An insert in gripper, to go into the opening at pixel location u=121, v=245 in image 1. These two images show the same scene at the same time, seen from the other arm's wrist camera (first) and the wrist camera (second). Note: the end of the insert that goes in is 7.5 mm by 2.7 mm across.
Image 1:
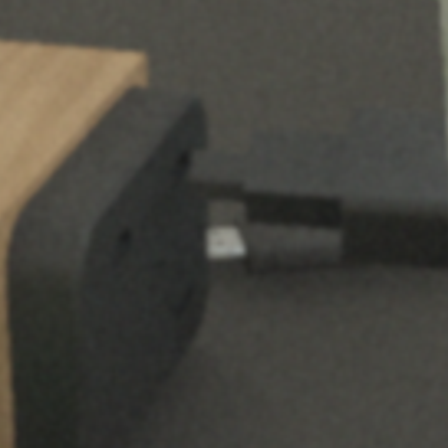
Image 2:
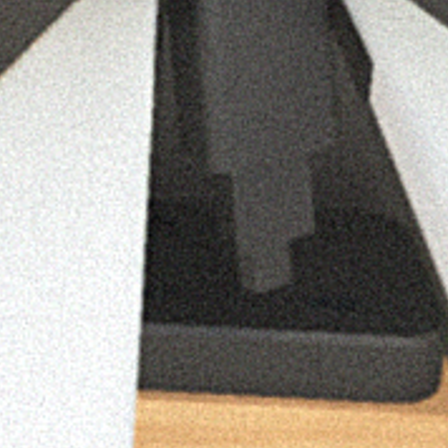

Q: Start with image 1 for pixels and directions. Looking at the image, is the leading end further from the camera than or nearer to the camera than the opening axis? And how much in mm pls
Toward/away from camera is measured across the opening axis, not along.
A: 5.6 mm further

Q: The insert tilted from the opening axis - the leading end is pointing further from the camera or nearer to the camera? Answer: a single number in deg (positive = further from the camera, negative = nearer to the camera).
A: -8

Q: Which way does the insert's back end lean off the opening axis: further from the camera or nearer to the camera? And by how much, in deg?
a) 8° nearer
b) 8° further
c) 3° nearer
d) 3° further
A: b

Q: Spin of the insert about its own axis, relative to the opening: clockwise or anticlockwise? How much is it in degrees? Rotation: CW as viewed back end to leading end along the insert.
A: 24° anticlockwise
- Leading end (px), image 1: (192, 170)
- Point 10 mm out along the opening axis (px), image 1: (197, 254)
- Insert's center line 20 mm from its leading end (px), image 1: (348, 182)
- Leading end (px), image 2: (270, 283)
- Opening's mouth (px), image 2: (332, 303)
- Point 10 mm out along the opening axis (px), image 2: (338, 238)
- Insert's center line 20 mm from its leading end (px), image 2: (258, 142)
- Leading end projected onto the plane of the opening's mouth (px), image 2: (266, 328)
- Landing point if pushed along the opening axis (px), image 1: (143, 165)

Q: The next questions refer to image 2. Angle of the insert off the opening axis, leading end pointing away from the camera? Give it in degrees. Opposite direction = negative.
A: -1
